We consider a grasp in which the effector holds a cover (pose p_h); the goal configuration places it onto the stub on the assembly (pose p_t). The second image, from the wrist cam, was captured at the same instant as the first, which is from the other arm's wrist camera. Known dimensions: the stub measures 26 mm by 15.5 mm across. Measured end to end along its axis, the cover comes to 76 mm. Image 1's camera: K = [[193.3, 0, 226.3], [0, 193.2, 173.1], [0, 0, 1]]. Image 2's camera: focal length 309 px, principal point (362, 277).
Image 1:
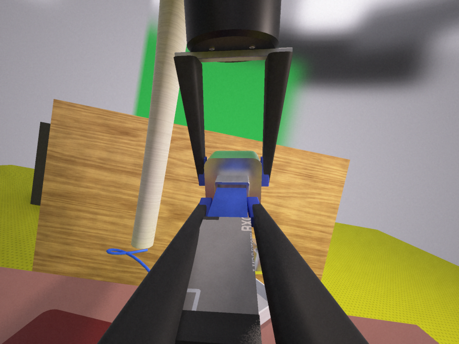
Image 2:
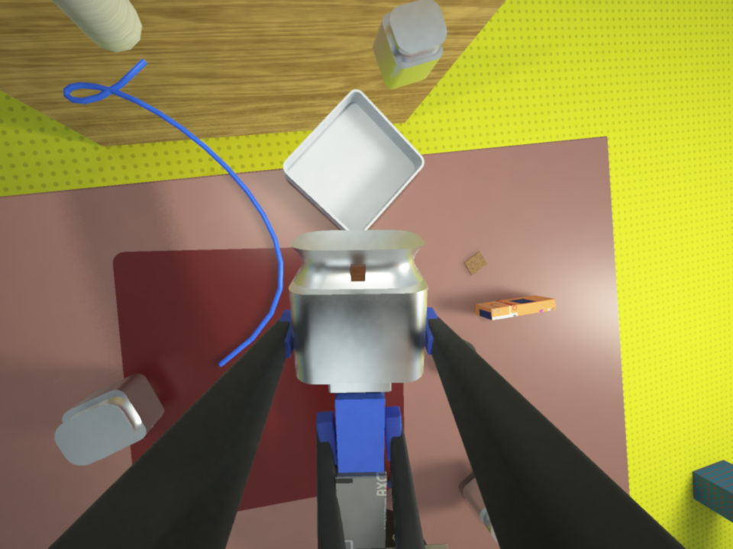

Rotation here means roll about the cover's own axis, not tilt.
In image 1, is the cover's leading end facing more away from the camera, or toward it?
Toward
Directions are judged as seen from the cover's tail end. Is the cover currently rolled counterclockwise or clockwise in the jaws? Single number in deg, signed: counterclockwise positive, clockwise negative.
0
